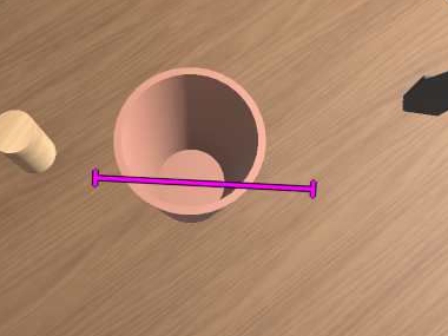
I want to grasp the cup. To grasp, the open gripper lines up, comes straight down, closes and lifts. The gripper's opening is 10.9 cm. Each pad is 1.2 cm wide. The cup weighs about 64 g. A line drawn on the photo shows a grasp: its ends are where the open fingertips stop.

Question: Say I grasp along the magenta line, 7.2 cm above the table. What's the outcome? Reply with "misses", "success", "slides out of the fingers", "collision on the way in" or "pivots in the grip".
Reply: success
